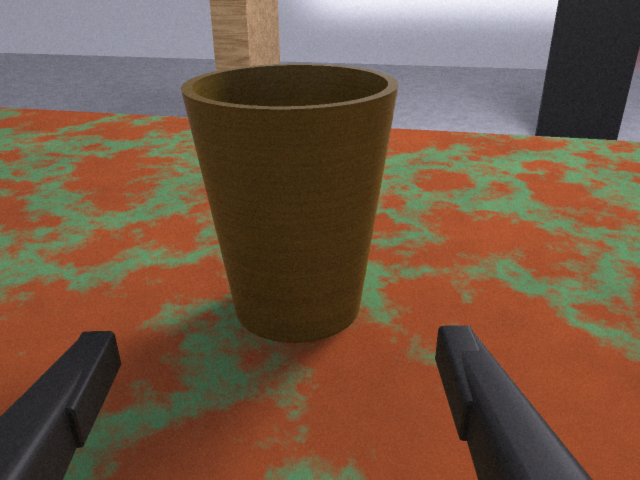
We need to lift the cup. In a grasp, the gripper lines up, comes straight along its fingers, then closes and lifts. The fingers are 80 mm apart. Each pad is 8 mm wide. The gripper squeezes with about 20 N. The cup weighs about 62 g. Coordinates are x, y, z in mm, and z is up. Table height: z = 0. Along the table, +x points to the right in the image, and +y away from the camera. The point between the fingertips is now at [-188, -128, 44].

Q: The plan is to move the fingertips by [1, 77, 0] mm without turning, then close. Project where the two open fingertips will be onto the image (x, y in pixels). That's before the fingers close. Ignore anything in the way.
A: [188, 219] and [401, 216]

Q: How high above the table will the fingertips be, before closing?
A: 44 mm

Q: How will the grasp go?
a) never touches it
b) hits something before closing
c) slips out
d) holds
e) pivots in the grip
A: d
